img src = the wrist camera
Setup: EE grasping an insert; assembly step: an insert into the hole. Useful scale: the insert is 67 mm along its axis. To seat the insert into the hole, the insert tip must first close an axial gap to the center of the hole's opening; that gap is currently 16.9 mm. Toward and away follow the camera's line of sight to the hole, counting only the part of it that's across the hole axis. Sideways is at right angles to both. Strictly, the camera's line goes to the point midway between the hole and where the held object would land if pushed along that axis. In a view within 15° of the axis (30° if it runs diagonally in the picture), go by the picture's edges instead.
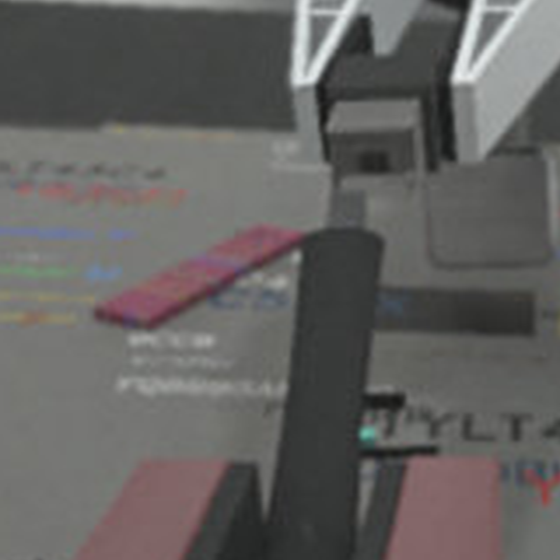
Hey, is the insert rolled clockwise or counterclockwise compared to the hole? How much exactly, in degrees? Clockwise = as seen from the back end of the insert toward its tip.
Hard to tell from this view: somewhere between 15 degrees clockwise and 16 degrees counterclockwise. A closer look or another angle would help.
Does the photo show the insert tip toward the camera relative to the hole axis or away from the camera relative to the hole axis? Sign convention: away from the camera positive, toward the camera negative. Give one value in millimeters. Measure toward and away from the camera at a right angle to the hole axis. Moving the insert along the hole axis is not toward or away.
-3.2
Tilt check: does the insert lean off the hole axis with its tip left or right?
Left
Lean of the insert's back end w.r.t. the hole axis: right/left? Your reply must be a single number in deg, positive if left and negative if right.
-6
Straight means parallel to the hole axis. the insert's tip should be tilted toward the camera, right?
no
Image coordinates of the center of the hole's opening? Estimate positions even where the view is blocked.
(372, 164)
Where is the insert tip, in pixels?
(348, 200)
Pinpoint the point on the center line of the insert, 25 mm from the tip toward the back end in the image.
(332, 343)
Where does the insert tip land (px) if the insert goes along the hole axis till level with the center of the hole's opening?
(369, 138)
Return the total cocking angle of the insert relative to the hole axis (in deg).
7
